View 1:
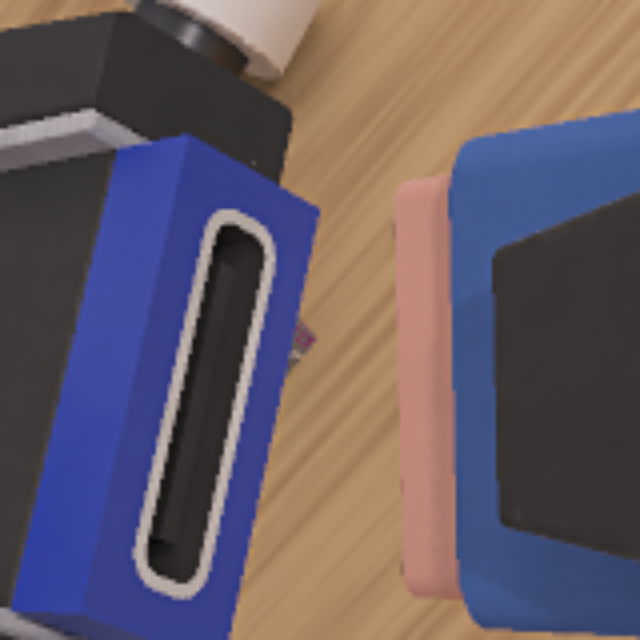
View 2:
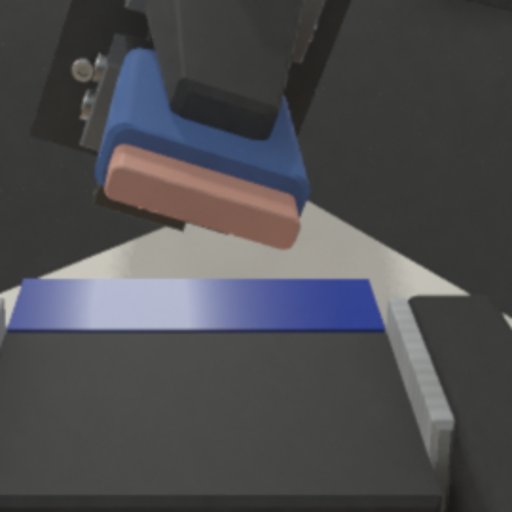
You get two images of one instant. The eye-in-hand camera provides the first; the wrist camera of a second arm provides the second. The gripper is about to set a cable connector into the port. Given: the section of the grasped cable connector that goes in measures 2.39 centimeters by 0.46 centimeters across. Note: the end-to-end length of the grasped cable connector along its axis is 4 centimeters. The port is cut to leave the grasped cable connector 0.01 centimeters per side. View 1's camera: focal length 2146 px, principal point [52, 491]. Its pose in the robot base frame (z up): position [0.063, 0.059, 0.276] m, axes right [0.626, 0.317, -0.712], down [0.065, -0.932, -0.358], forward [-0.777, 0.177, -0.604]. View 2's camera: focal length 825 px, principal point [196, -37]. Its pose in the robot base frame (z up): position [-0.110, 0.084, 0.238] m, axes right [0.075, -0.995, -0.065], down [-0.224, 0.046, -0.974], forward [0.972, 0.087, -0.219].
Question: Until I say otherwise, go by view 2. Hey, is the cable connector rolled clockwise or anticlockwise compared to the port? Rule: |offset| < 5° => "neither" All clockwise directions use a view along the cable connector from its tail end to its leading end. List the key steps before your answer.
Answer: Across its leading end, its midline runs from [107, 180] to [297, 238]
Matched to the port, that would run from [102, 209] to [303, 209]
So it's rolled about 19° anticlockwise
=> Anticlockwise
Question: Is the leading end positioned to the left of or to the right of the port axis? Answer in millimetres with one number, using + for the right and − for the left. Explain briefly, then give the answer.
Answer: Leading end at [203, 209], port at [196, 339]
Gap along the axis ≈ 20.3 mm
Pushed straight in, it lands at [205, 321]
Its miss has a component of 8.9 px to the right
Scale that way ≈ 10.51 px/mm
Offset = 8.9 / 10.51 = 0.8 mm
=> 0.8
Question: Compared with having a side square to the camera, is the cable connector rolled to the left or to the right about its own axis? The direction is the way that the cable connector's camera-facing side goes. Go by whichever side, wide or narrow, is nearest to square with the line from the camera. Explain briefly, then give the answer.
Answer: Across its leading end, its midline runs from [107, 180] to [297, 238]
Square to the camera, that would run from [102, 211] to [303, 207]
So it's rolled about 20° to the right
=> Right
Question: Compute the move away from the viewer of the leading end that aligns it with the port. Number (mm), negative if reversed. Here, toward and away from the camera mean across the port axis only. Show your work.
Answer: View 2: leading end at [203, 209], port at [196, 339]
View 1: leading end at [422, 389], port at [206, 401]
Let g be the gap along the axis, d the offset away from view 2's camera, and s the offset to the right in view 2
s ≈ 0.9 mm
In view 2 it looks 14.1 mm out along the axis: 0.62 g - 0.79 d + 0.01 s = 14.1
In view 1 it looks 12.5 mm out along the axis: 0.69 g + 0.67 d - 0.27 s = 12.5
Solving: g = 20.3 mm, d = -1.9 mm
=> 1.9
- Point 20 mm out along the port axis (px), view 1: [442, 387]
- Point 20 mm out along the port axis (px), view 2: [196, 226]
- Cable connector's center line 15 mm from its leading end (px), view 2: [202, 151]
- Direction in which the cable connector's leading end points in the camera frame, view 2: [0.00, 0.24, -0.97]
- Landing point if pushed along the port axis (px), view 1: [182, 403]
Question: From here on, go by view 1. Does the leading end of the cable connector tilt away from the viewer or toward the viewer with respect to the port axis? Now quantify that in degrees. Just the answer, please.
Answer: 0°
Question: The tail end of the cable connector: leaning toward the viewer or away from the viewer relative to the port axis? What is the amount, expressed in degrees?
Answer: 0°
